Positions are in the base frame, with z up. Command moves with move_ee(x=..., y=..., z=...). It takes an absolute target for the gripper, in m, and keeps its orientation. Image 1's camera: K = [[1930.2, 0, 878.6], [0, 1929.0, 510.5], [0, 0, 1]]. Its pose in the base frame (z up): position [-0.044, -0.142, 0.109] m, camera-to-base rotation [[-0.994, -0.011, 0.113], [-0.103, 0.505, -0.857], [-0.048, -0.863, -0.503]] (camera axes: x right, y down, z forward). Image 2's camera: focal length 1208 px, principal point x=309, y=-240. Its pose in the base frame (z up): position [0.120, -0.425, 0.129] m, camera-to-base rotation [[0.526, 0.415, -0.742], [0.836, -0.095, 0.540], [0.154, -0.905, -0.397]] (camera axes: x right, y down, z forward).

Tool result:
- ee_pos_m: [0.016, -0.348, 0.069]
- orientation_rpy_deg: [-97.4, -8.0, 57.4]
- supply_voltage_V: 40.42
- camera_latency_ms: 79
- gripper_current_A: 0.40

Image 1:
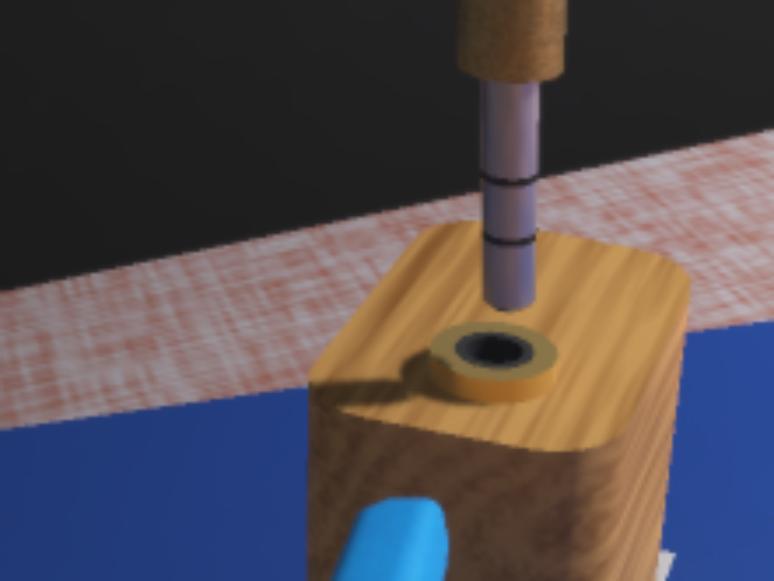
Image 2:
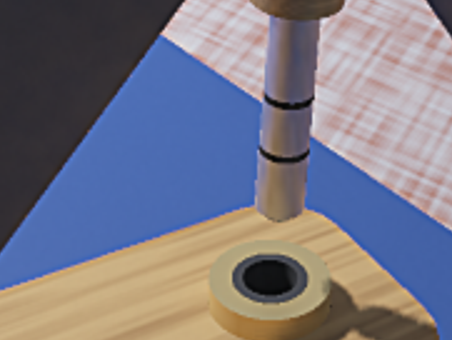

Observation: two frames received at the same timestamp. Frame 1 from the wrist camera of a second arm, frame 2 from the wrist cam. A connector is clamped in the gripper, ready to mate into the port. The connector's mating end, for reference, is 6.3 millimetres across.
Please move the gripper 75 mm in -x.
move_ee(x=-0.059, y=-0.348, z=0.069)
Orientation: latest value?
[-97.4, -8.0, 57.4]
